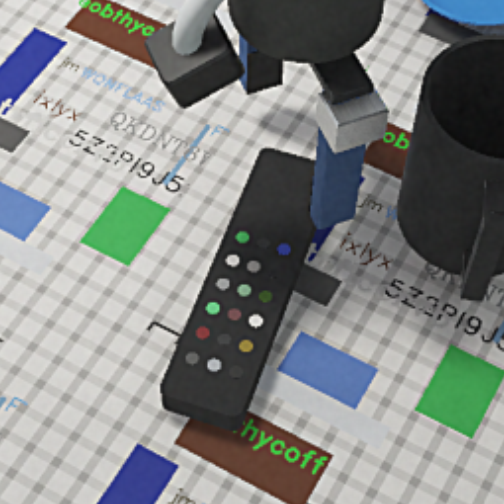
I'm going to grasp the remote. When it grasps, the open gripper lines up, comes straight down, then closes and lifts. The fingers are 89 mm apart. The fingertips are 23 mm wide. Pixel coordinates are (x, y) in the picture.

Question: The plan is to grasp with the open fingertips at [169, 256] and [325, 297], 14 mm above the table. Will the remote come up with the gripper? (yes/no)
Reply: yes
